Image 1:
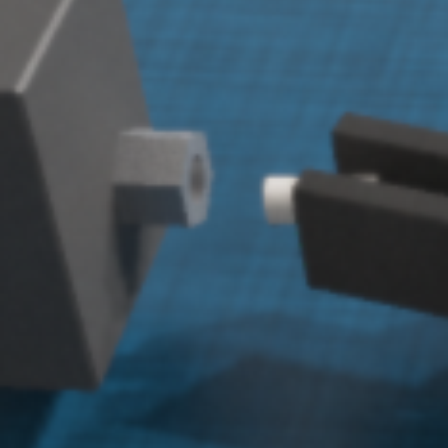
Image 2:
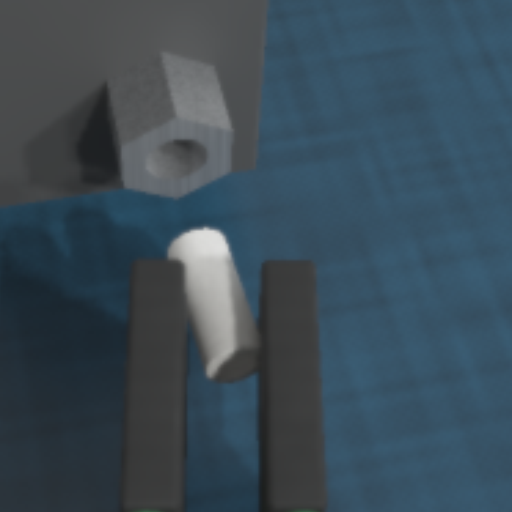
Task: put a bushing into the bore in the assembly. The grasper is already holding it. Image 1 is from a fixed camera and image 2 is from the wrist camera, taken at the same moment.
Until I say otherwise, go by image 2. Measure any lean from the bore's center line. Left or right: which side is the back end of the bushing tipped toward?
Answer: Right

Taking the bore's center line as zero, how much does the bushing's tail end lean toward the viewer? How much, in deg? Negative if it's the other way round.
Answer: 1.6

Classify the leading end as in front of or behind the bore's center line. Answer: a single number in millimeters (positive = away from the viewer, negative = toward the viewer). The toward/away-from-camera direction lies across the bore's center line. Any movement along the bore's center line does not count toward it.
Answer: 3

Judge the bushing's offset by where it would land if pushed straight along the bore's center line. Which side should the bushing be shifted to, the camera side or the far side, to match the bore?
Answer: The camera side, 3 mm.
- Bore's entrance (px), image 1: (197, 179)
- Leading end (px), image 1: (270, 201)
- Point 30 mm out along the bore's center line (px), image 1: (398, 190)
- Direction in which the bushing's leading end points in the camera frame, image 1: [-1.00, 0.01, 0.07]
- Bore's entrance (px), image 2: (177, 159)
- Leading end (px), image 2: (196, 248)
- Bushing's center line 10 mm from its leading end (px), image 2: (220, 318)
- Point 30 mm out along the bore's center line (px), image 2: (232, 382)
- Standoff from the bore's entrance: 10 mm
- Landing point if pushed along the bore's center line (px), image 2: (178, 178)
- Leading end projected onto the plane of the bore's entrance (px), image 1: (201, 198)

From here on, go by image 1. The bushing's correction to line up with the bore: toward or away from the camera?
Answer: Toward

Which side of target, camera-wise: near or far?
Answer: Far.
